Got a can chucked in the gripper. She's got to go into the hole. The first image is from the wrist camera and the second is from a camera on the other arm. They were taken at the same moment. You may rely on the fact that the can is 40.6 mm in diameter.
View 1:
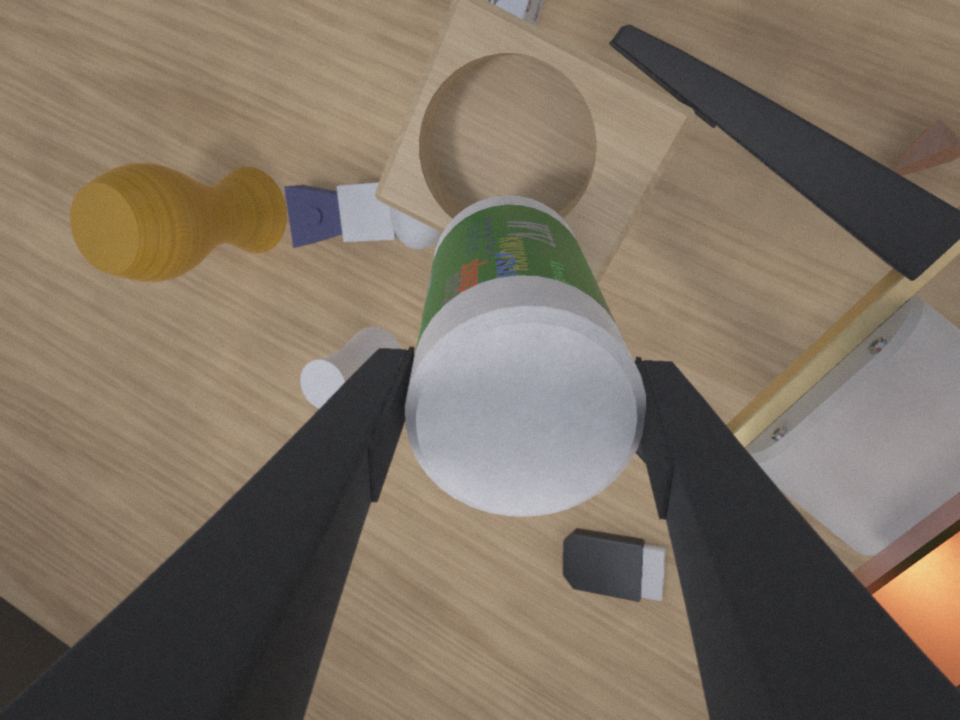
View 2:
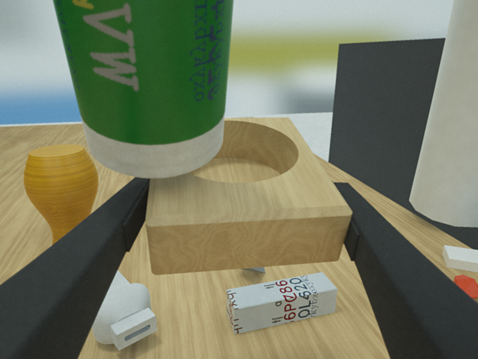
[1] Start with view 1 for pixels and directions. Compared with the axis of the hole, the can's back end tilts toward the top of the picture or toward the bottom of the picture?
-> down

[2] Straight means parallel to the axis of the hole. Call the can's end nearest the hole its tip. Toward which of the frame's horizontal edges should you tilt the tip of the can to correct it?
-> Toward the bottom edge

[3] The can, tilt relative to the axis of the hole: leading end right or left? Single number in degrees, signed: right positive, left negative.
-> -9

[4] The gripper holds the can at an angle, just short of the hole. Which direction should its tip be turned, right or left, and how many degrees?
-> Right, 9 degrees

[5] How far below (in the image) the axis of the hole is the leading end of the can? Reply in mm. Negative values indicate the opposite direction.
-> 30.0

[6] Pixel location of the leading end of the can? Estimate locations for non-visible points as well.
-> (506, 267)

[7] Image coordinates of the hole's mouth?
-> (506, 150)

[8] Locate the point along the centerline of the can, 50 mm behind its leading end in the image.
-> (515, 339)

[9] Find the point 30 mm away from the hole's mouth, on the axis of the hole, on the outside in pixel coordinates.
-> (491, 163)

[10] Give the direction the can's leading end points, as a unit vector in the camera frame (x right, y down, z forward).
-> [0.00, -0.42, 0.91]

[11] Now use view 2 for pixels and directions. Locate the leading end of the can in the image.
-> (157, 139)

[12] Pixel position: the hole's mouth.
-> (233, 146)

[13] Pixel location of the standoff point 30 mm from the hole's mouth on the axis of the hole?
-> (237, 65)

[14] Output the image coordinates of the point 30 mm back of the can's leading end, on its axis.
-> (150, 43)

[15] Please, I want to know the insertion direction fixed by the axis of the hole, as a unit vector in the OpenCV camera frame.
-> [-0.05, 0.84, 0.54]

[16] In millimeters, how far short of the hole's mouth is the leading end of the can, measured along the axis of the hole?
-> 10.9 mm

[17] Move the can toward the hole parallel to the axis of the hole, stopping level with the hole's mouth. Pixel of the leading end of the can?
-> (160, 169)

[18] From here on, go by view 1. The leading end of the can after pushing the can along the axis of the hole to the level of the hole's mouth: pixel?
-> (511, 258)

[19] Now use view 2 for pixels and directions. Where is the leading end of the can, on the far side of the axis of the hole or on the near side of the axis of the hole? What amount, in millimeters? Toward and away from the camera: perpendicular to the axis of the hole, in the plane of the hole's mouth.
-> near side, 15.8 mm

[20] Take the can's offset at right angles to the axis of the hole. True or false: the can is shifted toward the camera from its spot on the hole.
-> True

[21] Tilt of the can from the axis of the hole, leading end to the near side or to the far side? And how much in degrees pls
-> far side, 9 degrees
